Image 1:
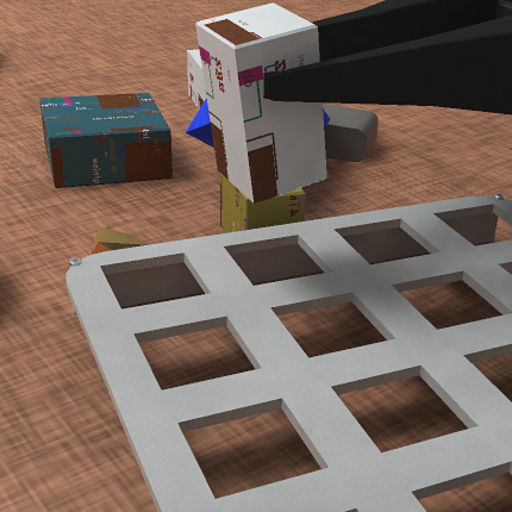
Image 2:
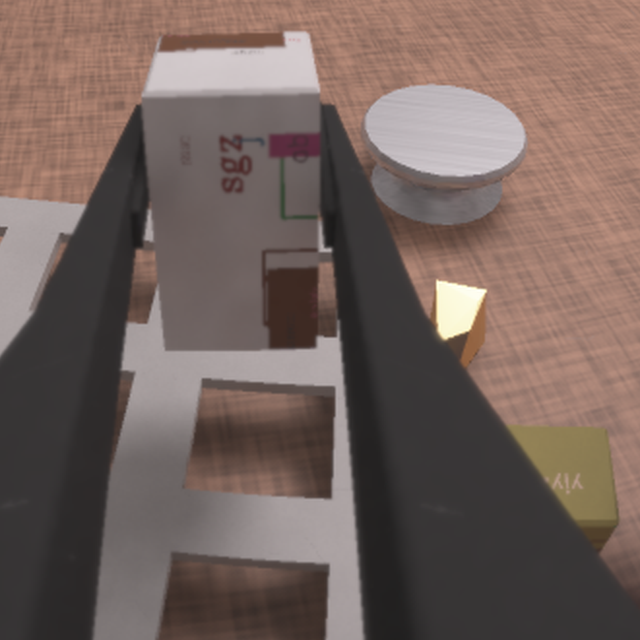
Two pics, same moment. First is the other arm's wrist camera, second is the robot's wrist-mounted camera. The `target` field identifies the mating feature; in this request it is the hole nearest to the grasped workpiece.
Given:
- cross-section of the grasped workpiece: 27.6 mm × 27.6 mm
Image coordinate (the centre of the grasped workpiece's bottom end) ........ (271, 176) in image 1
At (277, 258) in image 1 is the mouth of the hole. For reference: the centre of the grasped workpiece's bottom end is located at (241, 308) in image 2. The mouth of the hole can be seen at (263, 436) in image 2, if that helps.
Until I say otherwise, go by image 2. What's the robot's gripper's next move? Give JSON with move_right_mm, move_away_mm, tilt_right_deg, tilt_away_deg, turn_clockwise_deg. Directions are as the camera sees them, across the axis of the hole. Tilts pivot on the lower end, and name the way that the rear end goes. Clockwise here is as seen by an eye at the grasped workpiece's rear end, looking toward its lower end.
{"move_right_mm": 4.5, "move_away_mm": -5.9, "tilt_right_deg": 2, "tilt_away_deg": -9, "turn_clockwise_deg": 5}
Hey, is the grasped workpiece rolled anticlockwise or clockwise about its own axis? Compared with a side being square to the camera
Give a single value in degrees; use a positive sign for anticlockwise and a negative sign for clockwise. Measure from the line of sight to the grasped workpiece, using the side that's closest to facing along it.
-2
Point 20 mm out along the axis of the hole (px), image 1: (279, 209)
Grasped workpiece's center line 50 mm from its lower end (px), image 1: (256, 29)
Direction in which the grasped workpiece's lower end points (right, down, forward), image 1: [0.07, 0.78, 0.62]
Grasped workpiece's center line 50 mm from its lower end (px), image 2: (232, 70)
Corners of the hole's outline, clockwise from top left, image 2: (201, 377), (335, 386), (332, 499), (182, 488)
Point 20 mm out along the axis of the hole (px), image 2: (264, 380)
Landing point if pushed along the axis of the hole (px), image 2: (242, 415)
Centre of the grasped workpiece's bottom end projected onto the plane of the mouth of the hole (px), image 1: (268, 267)
